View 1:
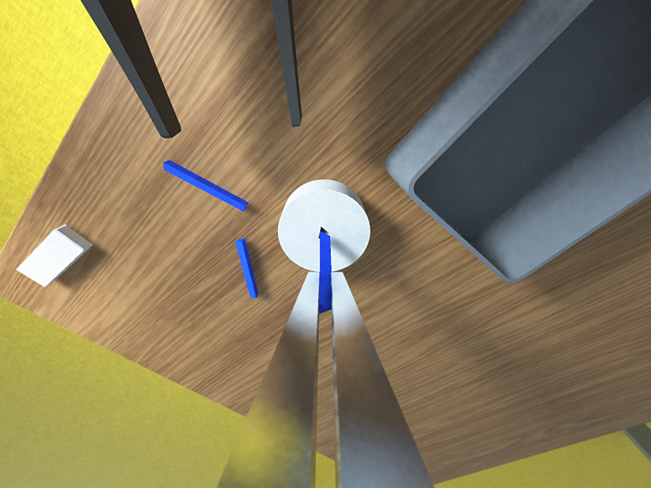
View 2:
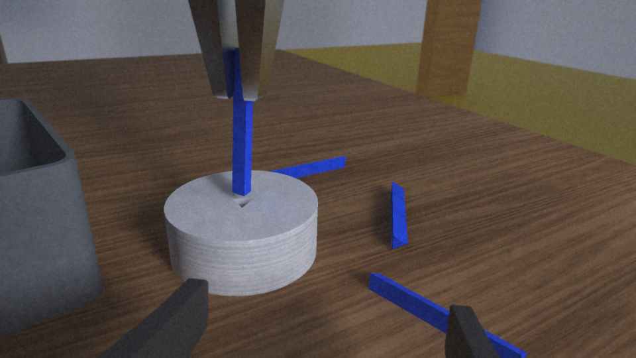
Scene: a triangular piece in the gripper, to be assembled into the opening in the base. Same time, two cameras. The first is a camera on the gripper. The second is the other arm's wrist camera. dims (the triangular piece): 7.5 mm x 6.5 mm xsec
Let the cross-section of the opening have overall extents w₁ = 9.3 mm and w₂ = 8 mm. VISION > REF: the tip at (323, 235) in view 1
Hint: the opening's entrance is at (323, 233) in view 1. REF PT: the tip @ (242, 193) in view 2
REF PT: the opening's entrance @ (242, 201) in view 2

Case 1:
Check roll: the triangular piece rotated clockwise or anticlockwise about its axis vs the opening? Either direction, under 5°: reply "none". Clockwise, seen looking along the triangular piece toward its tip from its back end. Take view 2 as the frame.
anticlockwise
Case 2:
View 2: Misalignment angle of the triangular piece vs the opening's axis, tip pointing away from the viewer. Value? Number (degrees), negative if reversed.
-10
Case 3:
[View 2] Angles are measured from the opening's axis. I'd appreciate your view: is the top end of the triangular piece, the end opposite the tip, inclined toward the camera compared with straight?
No
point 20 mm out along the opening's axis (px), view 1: (323, 249)
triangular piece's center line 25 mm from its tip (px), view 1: (323, 263)
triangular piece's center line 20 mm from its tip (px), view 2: (243, 143)
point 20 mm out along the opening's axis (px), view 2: (240, 154)
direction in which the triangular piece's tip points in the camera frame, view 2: [-0.06, 0.97, 0.24]
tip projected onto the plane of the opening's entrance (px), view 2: (242, 201)
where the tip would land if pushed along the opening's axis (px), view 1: (323, 233)
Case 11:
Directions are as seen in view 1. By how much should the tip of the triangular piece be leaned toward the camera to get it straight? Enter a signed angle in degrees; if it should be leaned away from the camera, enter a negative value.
-11°
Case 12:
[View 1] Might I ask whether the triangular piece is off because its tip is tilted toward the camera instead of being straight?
Yes
